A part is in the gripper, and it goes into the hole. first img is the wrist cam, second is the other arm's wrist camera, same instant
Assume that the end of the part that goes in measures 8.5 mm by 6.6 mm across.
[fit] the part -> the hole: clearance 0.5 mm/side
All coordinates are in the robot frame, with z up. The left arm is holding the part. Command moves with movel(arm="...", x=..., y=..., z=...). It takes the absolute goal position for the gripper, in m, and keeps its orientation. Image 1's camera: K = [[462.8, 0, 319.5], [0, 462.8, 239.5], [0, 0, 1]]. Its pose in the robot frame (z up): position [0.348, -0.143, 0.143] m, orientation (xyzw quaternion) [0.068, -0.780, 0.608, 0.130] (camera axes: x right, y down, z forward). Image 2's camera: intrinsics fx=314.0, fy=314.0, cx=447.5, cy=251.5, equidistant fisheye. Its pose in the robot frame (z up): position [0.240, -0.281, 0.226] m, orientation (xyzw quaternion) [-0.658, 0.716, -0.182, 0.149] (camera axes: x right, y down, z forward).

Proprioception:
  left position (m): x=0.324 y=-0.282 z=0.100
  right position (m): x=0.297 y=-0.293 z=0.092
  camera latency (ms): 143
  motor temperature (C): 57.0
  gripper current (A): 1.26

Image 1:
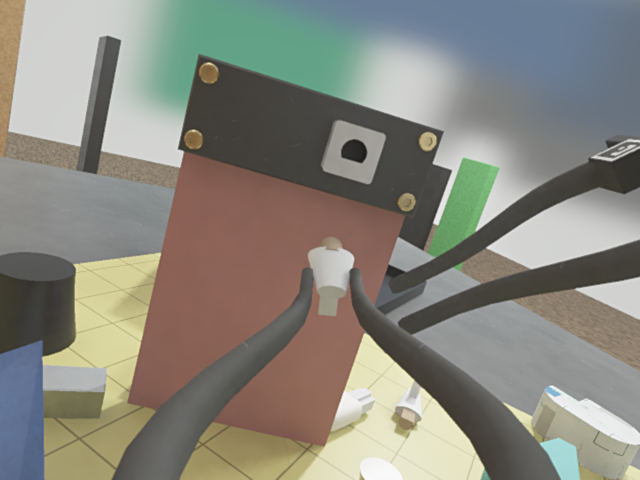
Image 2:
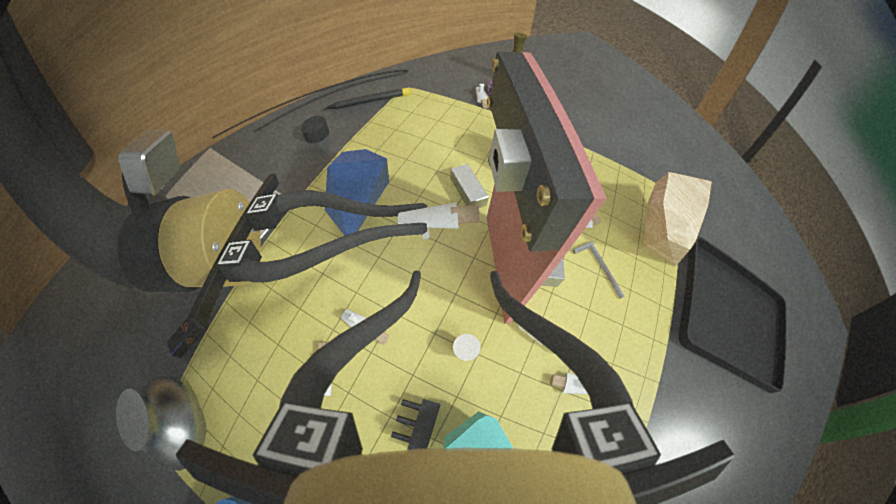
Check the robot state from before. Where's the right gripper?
x=0.297 y=-0.293 z=0.092

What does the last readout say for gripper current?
1.26 A
